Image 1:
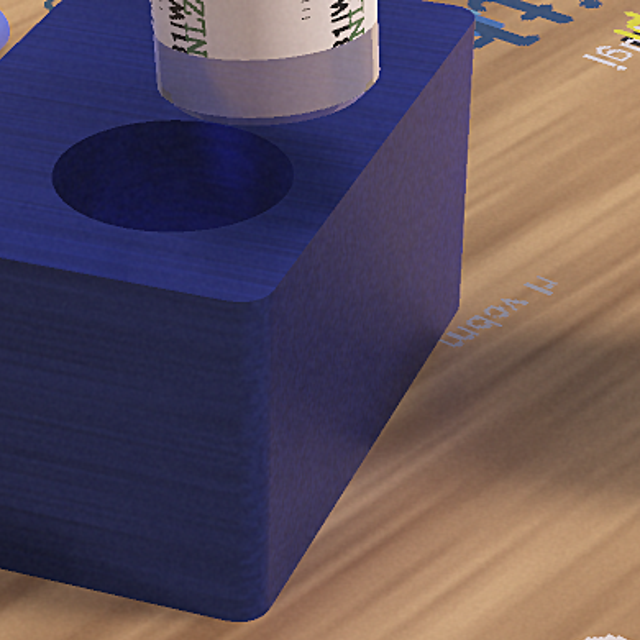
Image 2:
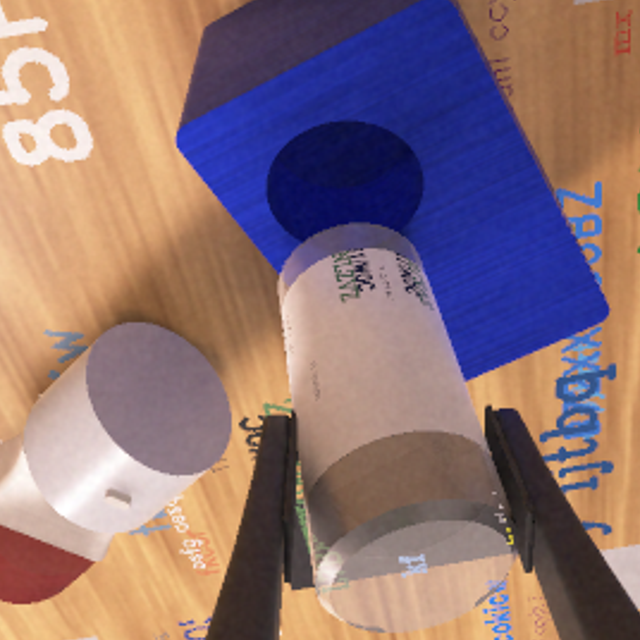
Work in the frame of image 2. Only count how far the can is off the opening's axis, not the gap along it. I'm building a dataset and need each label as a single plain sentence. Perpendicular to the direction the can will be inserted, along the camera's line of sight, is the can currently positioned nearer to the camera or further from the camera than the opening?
It is positioned further from the camera.
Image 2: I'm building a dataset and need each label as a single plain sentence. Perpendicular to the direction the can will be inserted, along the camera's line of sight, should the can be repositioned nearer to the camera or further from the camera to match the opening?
It should be repositioned nearer to the camera.
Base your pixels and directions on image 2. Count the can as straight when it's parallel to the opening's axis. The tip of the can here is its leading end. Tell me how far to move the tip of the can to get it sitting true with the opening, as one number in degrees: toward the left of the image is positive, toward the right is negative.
-6°
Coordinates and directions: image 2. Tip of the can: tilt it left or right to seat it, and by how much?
Right by 6°
